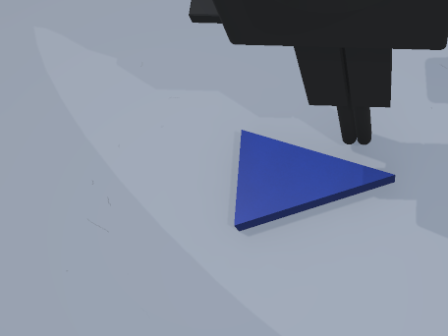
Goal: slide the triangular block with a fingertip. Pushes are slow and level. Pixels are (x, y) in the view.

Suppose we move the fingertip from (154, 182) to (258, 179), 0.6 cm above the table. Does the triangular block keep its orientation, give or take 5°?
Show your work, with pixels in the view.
In the view, it goes mostly right.
The center of mass is at (291, 179).
The push's line passes through the center of mass.
Pushing right, through the center of mass, slides it with almost no turn.
Answer: Yes
